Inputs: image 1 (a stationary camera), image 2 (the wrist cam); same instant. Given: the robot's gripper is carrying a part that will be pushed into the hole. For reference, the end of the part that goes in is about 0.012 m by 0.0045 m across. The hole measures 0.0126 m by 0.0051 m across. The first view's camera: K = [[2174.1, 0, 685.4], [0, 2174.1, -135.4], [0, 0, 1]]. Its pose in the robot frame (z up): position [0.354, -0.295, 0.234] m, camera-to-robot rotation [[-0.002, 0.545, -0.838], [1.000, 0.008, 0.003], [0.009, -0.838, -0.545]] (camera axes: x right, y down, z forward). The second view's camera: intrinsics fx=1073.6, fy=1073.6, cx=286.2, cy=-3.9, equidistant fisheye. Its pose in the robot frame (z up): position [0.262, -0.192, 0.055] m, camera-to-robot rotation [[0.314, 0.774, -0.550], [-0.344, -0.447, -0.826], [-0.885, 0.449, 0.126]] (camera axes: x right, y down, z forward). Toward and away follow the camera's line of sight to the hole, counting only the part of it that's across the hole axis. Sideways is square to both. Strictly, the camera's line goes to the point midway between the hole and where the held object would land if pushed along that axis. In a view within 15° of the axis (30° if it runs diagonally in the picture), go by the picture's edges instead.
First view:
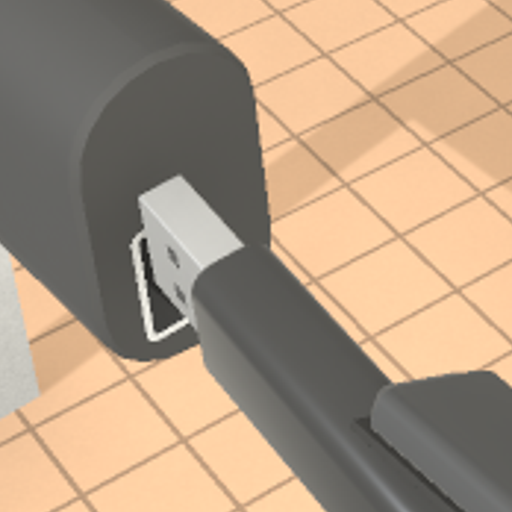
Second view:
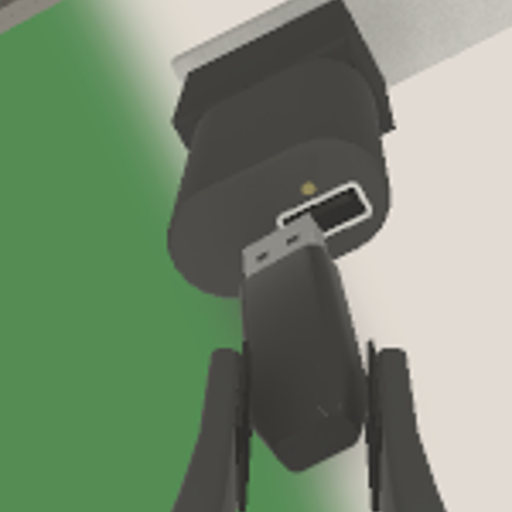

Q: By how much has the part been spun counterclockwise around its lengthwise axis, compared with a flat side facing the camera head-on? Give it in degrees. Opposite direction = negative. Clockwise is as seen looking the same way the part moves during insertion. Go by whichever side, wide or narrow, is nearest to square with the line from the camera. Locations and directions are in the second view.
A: 23

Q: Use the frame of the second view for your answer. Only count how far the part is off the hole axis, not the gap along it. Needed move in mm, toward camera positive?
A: 4 mm

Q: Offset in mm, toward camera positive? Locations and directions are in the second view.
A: -4 mm

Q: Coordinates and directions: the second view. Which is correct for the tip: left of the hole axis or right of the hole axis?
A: left

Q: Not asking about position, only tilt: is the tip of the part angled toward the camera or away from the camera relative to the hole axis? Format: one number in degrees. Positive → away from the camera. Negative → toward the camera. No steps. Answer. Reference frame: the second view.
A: -1

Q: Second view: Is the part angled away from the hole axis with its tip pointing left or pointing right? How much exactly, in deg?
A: 6° left

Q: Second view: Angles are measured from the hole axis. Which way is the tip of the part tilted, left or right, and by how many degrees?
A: Left, 6 degrees

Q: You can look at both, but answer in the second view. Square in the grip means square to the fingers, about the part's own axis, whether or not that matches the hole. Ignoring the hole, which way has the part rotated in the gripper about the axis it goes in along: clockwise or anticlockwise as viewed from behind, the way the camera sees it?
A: anticlockwise

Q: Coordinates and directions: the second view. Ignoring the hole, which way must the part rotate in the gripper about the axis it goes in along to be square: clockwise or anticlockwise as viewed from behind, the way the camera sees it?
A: clockwise
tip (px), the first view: [167, 228]
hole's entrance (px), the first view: [168, 275]
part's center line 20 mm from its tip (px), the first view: [281, 358]
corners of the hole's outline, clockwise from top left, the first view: [137, 239], [183, 214], [198, 310], [154, 336]
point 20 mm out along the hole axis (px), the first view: [291, 387]
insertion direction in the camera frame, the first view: [-0.70, -0.39, 0.60]
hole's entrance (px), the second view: [324, 216]
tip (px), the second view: [282, 241]
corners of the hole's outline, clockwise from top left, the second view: [280, 219], [353, 185], [368, 212], [295, 245]
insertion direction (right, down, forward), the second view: [0.02, -0.24, 0.97]
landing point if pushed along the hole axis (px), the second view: [282, 236]
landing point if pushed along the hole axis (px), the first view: [157, 219]

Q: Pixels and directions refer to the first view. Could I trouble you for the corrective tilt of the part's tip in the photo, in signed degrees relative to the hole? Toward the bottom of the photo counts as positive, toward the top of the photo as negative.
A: +5°

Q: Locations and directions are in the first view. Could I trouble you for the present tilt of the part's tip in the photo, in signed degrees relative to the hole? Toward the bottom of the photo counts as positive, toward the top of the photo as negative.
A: -5°
